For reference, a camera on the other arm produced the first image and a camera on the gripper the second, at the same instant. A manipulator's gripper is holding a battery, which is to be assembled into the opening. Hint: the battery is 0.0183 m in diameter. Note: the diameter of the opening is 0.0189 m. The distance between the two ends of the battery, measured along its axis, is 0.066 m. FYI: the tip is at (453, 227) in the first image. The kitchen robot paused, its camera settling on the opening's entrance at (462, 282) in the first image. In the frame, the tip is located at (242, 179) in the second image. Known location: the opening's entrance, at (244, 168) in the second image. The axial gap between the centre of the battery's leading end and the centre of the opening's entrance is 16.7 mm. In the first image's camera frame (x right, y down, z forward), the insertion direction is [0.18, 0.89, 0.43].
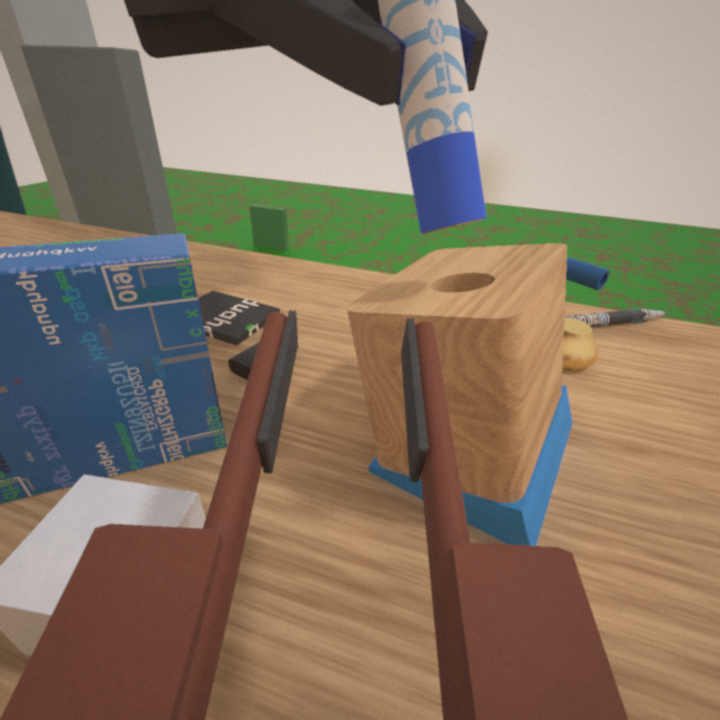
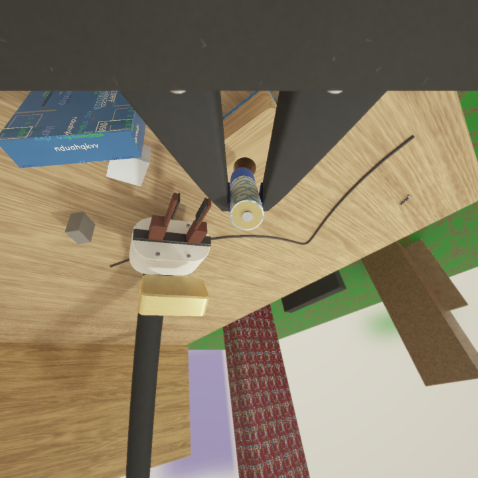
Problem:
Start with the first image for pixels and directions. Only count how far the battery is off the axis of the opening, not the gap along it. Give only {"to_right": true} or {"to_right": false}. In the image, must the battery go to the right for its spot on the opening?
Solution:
{"to_right": true}
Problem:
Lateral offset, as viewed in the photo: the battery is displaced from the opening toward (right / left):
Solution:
Left
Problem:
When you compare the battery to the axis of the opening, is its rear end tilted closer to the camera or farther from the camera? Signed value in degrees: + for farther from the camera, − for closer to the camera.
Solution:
10.9
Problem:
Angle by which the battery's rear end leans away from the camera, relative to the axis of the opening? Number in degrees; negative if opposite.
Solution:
10.9
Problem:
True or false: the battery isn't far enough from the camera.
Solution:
True
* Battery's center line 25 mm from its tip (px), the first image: (437, 131)
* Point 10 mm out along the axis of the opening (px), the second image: (244, 174)
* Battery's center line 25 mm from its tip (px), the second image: (243, 190)
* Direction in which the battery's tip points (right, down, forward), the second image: [-0.03, -0.52, 0.86]
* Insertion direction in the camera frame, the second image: [0.00, -0.68, 0.73]
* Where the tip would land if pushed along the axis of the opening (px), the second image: (242, 169)
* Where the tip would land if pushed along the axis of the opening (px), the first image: (457, 284)
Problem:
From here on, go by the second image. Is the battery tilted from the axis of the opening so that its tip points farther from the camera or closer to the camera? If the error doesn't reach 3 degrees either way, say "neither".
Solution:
Farther
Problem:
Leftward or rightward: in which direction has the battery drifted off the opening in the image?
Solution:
Leftward
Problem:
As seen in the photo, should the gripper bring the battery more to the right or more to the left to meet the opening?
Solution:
It should bring it more to the right.
